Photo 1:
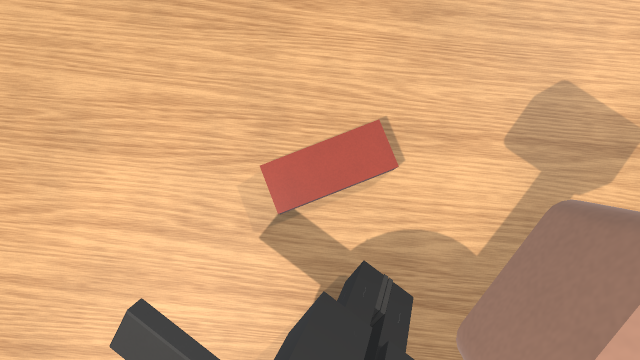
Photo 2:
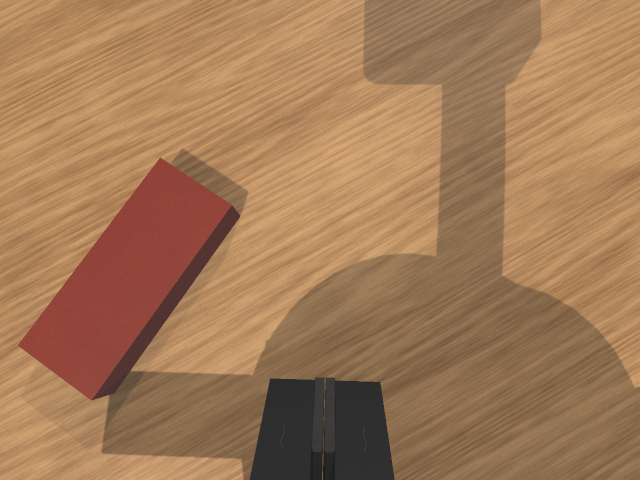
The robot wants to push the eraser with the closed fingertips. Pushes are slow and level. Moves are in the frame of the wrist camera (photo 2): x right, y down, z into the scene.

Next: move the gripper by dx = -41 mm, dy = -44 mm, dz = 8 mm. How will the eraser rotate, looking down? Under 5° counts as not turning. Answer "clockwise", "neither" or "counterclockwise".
counterclockwise

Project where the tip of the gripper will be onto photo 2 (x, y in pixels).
(177, 234)

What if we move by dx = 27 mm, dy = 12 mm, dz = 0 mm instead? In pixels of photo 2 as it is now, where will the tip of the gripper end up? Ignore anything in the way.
(429, 446)
